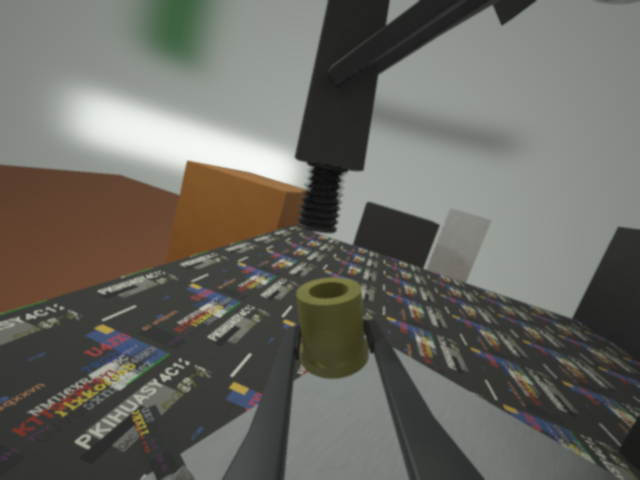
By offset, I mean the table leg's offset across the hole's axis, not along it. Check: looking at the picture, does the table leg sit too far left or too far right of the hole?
Too far left
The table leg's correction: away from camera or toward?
Away from the camera.
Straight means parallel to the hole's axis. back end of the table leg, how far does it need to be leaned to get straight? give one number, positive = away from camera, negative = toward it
-2.3°
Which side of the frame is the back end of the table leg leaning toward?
Right
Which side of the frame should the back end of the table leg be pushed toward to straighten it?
Left
